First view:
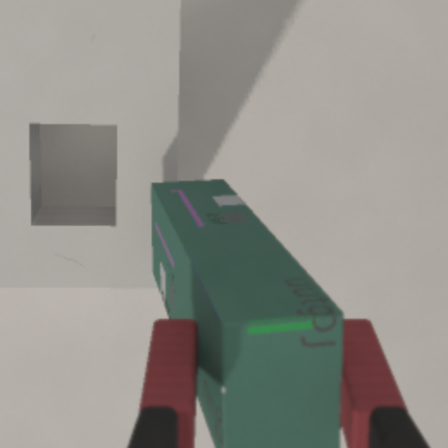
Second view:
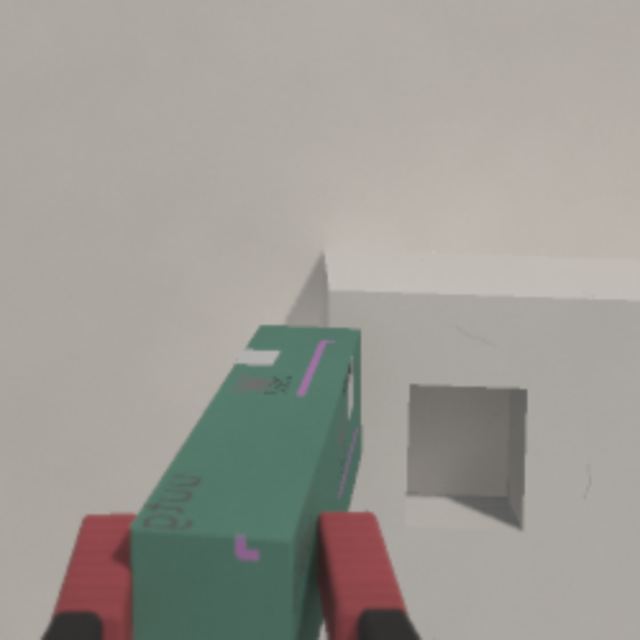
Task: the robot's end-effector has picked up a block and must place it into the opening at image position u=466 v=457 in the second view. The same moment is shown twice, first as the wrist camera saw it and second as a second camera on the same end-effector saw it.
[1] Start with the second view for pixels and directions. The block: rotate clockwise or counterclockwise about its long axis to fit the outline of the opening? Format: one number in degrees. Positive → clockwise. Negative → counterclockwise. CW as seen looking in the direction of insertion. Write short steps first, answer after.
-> Across its leading end, its midline runs from [261, 386] to [361, 391]
Matched to the opening, that would run from [261, 385] to [361, 393]
So it's rolled about 2° counterclockwise
Answer: +2
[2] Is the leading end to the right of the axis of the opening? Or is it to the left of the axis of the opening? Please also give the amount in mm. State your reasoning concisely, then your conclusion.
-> Leading end at [311, 389], opening at [466, 457]
Gap along the axis ≈ 1.6 mm
Pushed straight in, it lands at [310, 386]
Its miss has a component of 133.5 px left
Scale that way ≈ 6.32 px/mm
Offset = 133.5 / 6.32 = 21.1 mm
Answer: Left, 21.1 mm
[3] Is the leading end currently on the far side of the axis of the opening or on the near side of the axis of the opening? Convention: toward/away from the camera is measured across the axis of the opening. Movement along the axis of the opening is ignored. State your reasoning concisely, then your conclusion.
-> The second view: leading end at [311, 389], opening at [466, 457]
The first view: leading end at [187, 225], opening at [73, 175]
Let g be the gap along the axis, d the offset away from the second view's camera, and s the offset to the right in the second view
s ≈ -21.1 mm
In the second view it looks -17.8 mm out along the axis: 0.35 g + 0.92 d + 0.14 s = -17.8
In the first view it looks 0.4 mm out along the axis: 0.29 g - 0.75 d + 0.59 s = 0.4
Solving: g = 1.3 mm, d = -16.6 mm
Answer: Near side
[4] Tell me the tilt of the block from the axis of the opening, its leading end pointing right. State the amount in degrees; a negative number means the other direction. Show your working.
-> Leading end at [311, 389]
50 mm back along its center line: [254, 527]
If it were straight, that would be at [316, 515]
The difference has a component of 63.4 px left
At about 8.65 px/mm, that's 63.4 / 8.65 = 7.3 mm
Its tail end leans asin(7.3 / 50) = 8° that way, so its leading end points right
Answer: +8
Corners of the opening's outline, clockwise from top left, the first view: [28, 123], [116, 124], [116, 226], [31, 225]
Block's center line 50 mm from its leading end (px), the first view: [240, 317]
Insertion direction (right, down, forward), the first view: [-0.06, -0.22, 0.97]
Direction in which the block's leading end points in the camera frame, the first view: [-0.20, -0.18, 0.96]
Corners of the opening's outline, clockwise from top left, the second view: [409, 384], [527, 388], [523, 531], [405, 526]
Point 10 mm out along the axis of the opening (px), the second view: [475, 481]
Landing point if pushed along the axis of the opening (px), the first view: [187, 222]
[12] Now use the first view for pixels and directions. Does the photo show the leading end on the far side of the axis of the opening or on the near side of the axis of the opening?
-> Far side
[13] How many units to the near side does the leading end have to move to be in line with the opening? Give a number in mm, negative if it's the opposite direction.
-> +6.9
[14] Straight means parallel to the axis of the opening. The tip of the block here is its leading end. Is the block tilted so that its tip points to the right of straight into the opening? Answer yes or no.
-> no
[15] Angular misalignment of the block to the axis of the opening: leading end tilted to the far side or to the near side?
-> Far side
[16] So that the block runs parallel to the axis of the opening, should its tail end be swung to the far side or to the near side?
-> Far side
